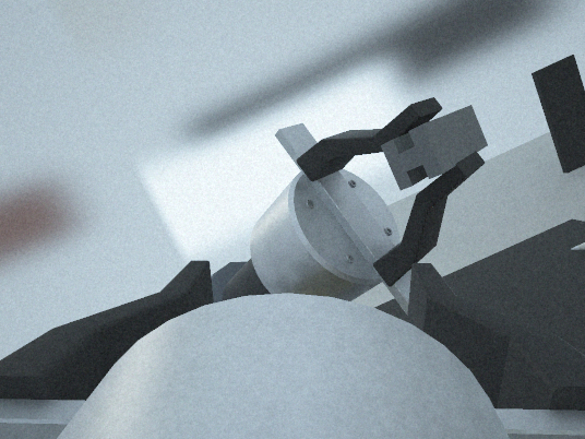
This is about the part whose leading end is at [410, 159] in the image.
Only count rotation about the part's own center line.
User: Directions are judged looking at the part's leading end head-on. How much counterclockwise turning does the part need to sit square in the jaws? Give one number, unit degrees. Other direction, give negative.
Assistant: 15
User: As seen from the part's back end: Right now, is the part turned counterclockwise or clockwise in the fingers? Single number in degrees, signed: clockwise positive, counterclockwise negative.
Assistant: -15
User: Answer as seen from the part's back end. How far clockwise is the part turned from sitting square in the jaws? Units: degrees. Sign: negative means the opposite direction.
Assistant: -15
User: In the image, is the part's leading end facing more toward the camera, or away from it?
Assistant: toward
